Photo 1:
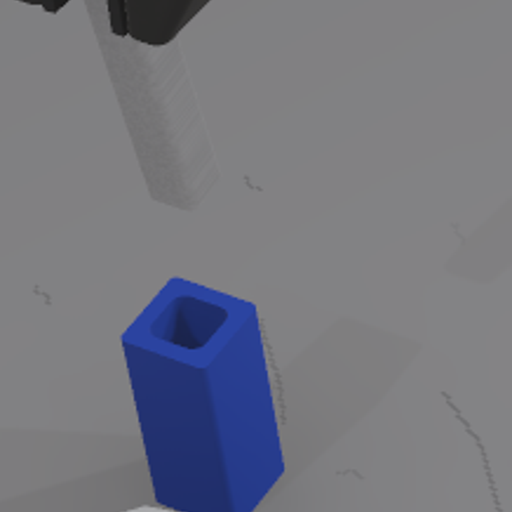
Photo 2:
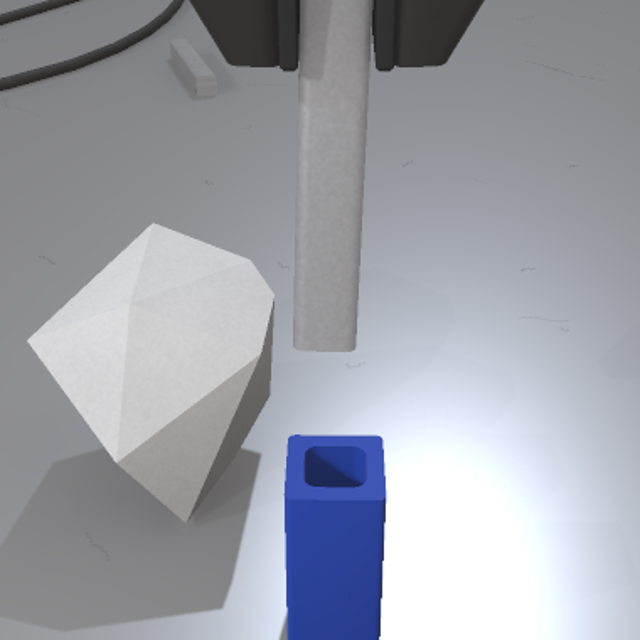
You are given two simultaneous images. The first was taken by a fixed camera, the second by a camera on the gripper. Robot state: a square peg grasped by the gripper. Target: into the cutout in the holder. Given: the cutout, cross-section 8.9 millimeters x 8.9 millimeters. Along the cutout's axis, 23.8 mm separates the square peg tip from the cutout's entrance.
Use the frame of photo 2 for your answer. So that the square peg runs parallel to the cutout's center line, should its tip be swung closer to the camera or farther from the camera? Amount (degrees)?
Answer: Farther, 6.2°
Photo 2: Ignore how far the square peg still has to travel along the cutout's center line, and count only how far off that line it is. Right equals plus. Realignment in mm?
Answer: 1.6 mm
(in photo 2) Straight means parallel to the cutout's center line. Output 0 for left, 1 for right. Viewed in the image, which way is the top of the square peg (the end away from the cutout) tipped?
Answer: 1
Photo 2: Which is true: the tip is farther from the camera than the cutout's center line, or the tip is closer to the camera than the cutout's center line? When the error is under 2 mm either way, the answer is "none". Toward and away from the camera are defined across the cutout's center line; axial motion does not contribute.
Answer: Closer
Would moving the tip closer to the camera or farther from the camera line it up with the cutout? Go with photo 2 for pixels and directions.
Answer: Farther
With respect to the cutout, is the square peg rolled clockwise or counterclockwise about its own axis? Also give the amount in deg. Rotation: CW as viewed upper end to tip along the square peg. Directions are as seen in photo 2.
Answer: 0.0°
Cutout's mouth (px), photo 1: (188, 322)
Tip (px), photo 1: (185, 184)
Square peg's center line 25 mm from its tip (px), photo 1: (142, 53)
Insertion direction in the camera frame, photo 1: [0.00, 0.68, 0.73]
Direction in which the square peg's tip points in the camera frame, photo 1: [0.07, 0.61, 0.79]
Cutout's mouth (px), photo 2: (335, 466)
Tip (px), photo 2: (324, 337)
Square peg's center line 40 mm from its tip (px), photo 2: (335, 17)
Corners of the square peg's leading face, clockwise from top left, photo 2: (294, 323), (355, 324), (356, 352), (292, 350)
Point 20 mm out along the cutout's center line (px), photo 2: (336, 348)
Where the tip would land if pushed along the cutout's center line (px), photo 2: (324, 480)
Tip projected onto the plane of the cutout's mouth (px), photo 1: (210, 311)
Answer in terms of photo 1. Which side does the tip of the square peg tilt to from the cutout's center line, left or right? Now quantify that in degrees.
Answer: Right, 5.2°
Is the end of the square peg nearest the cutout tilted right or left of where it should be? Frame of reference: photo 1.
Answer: right
